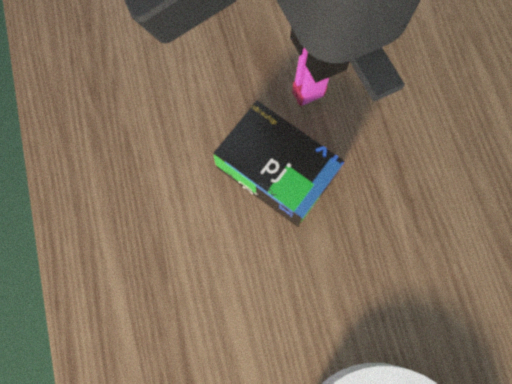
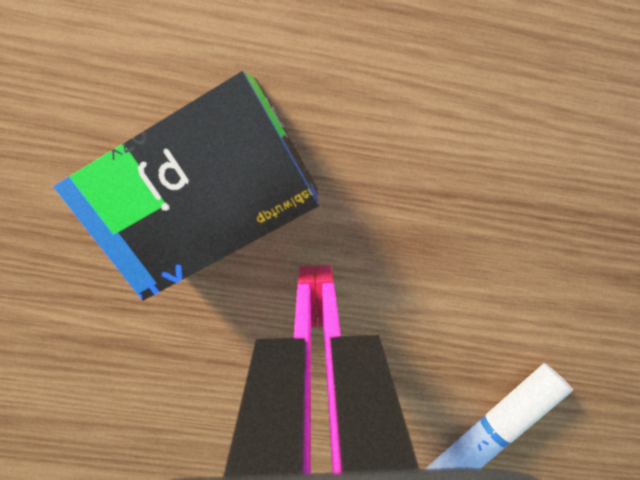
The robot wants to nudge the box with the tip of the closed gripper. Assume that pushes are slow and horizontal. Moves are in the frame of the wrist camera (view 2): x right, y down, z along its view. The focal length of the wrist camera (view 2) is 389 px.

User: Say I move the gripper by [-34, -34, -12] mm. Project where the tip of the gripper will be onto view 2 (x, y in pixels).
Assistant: [231, 208]

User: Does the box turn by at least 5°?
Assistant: No.
